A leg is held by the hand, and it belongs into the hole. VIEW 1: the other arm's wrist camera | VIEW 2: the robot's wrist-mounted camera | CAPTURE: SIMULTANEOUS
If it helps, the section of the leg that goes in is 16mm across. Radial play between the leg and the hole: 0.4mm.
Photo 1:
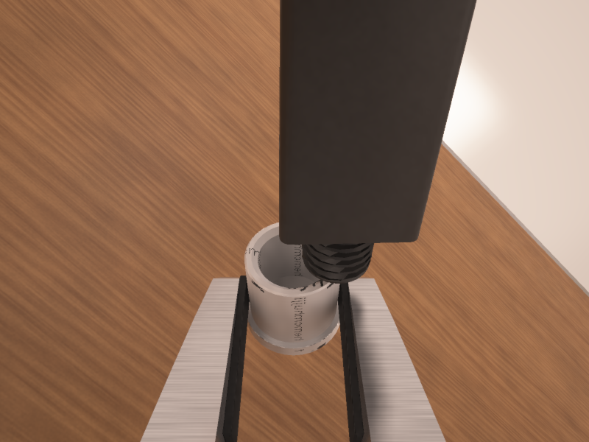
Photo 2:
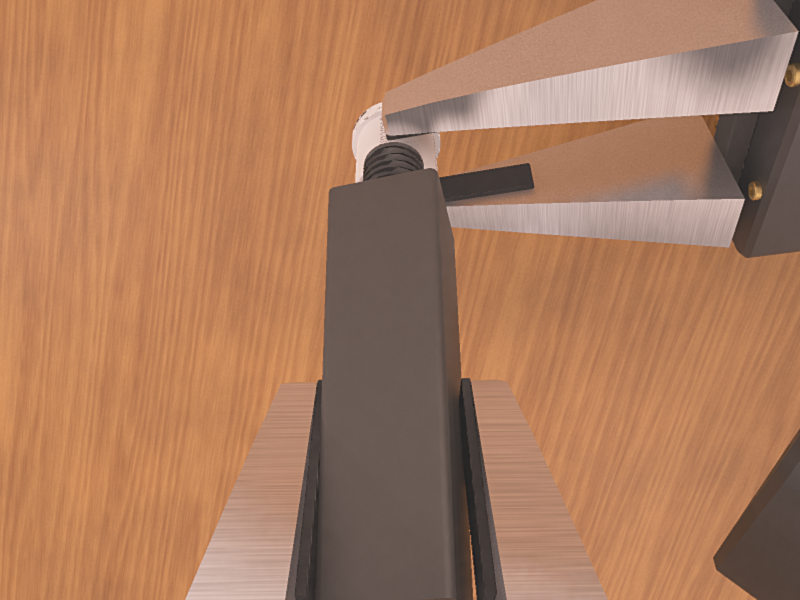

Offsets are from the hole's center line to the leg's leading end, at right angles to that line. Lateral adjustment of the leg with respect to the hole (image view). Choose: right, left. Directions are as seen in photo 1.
Left
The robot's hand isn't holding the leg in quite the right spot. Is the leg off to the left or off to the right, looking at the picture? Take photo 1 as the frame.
It's off to the right.
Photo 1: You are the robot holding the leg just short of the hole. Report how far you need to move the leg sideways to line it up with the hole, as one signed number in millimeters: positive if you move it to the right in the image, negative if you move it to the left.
-9.8 mm
